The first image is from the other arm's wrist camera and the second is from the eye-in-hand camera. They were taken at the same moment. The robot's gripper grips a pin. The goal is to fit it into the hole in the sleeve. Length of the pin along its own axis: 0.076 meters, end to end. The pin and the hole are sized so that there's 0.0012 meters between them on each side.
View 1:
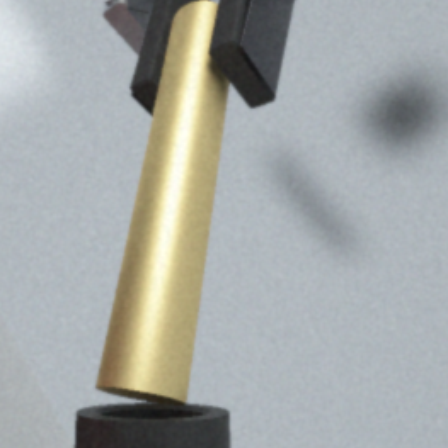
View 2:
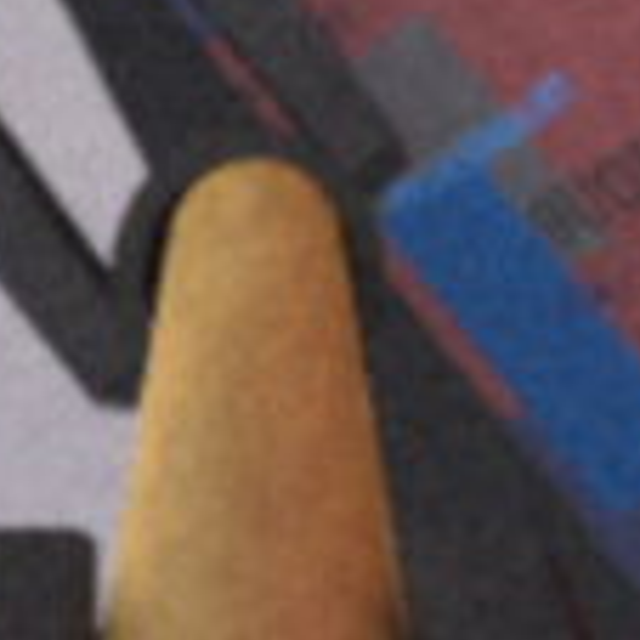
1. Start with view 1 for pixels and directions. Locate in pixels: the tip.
(140, 396)
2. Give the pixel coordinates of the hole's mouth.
(152, 410)
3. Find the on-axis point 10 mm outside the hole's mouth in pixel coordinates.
(152, 342)
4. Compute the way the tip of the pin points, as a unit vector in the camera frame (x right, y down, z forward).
[-0.16, 0.90, -0.40]
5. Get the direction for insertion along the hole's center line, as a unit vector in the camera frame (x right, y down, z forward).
[0.00, 0.98, -0.22]
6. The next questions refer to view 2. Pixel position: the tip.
(255, 245)
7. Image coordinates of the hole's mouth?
(248, 271)
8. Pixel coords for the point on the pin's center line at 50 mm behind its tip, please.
(254, 554)
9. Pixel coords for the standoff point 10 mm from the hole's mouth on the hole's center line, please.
(247, 278)
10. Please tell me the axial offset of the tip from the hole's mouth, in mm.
2.2 mm
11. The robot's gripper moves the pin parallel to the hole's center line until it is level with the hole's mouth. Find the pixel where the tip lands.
(255, 244)
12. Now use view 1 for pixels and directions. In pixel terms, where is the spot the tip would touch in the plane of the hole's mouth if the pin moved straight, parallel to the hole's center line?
(140, 411)
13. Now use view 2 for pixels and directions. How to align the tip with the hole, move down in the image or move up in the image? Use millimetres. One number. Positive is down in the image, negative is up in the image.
2.1
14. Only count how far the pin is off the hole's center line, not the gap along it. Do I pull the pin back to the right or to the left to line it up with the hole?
left
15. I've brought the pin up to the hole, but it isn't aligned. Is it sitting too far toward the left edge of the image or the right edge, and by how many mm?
The right edge, 0.6 mm
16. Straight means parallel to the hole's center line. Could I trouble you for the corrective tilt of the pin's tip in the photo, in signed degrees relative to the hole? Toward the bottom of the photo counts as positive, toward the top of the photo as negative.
+15°
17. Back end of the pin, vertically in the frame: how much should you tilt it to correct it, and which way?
15°, up
